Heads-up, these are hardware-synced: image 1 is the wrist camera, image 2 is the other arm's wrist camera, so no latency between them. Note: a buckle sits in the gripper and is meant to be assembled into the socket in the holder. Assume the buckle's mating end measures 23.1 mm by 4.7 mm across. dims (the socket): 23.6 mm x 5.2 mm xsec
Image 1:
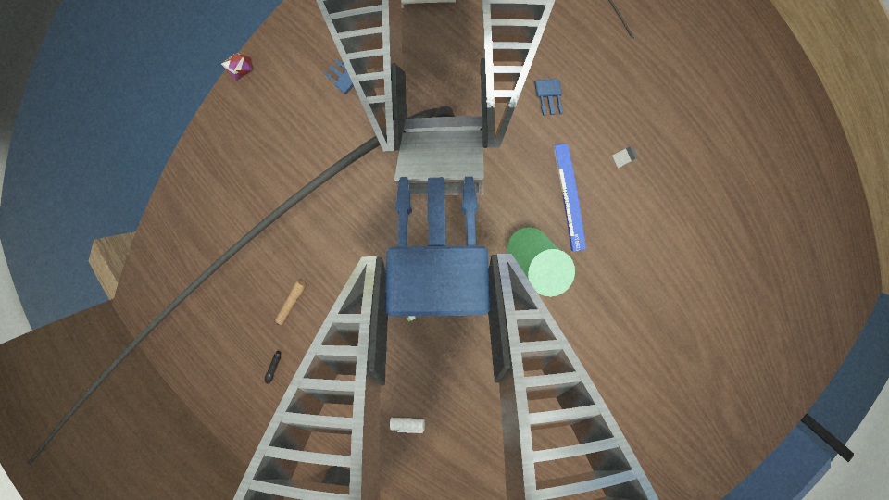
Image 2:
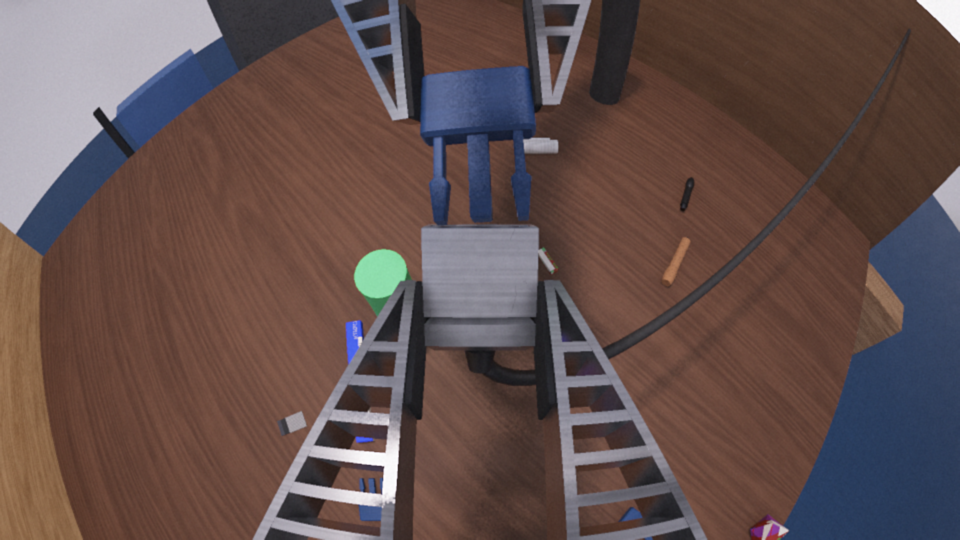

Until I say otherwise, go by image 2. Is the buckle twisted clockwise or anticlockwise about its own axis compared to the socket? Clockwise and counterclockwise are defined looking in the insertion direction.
clockwise
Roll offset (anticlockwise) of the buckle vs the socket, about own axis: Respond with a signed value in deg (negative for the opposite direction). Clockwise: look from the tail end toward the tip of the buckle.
-6
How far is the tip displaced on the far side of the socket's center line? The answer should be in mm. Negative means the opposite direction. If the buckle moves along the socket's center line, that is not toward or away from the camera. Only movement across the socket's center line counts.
-5.5
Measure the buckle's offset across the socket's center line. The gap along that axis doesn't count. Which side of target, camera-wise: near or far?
Near.
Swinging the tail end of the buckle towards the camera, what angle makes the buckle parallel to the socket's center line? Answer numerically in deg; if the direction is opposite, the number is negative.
+16
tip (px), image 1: (436, 179)
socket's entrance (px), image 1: (439, 187)
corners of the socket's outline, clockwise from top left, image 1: (400, 183), (478, 181), (478, 192), (403, 194)
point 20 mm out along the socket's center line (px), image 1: (435, 245)
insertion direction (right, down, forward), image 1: [0.05, -0.88, 0.47]
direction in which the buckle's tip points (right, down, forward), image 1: [-0.02, -0.98, 0.22]
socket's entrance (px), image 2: (480, 225)
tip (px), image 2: (481, 220)
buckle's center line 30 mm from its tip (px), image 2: (477, 102)
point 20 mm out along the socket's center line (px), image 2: (480, 141)
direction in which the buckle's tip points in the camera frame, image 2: [0.04, 1.00, -0.09]
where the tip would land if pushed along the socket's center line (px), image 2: (481, 226)
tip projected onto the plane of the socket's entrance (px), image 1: (436, 176)
